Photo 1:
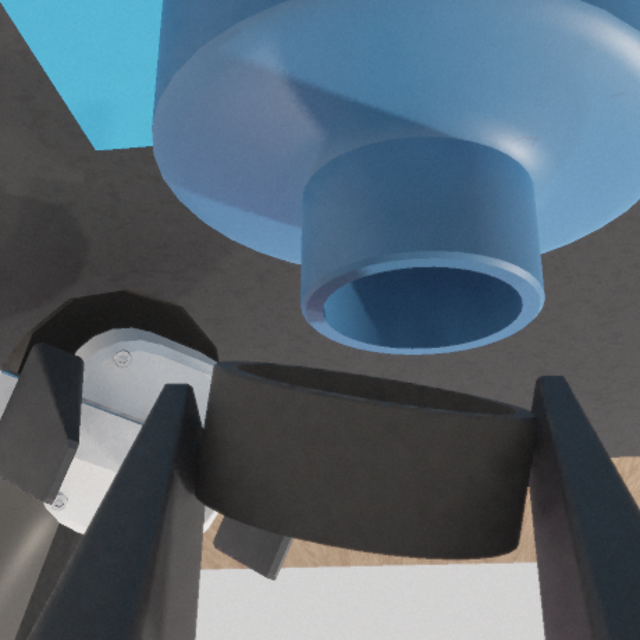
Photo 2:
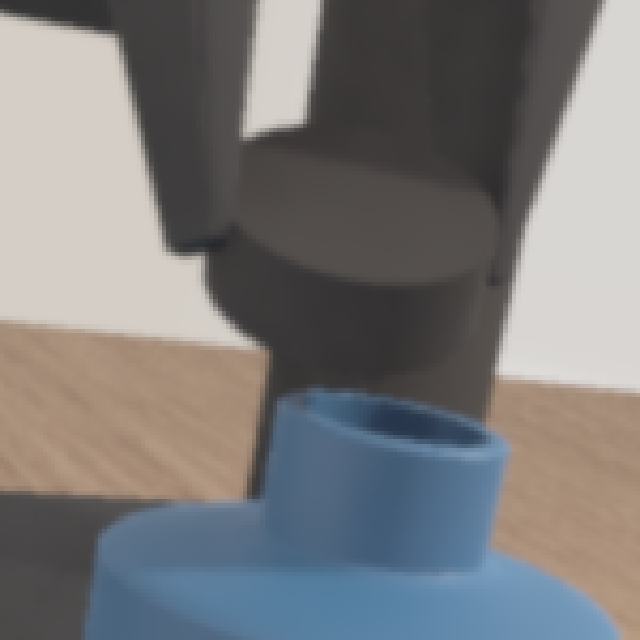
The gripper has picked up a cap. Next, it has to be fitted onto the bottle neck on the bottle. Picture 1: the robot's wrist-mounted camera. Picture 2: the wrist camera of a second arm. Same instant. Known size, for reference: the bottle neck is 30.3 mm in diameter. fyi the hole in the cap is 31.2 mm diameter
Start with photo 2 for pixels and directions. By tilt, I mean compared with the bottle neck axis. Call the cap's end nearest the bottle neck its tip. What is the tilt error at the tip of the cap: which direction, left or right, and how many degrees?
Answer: Left, 2°
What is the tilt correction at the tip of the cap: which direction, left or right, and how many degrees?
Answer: Right, 2°
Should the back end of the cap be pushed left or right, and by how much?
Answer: Left, 2°
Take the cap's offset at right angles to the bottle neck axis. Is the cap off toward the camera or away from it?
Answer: away
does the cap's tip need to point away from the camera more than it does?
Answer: no
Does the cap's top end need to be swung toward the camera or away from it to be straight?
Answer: The top end needs to be swung away from the camera.
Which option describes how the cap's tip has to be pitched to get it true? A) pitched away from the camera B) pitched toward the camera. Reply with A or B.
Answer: B
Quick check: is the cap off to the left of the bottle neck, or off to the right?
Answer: It's off to the left.
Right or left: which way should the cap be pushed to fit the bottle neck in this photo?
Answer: It should be pushed to the right.
